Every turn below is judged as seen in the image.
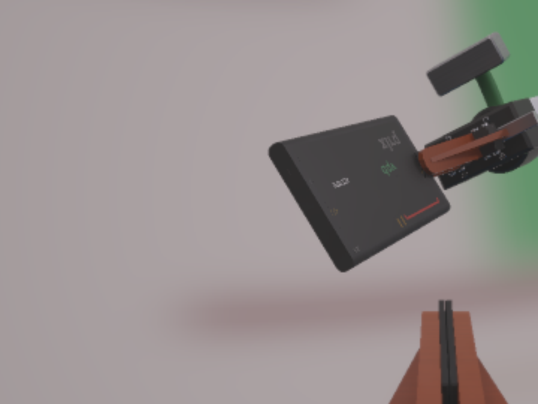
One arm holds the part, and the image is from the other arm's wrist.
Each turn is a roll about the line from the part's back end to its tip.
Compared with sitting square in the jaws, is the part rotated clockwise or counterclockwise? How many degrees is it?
7° counterclockwise
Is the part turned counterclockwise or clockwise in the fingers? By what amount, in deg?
7° counterclockwise
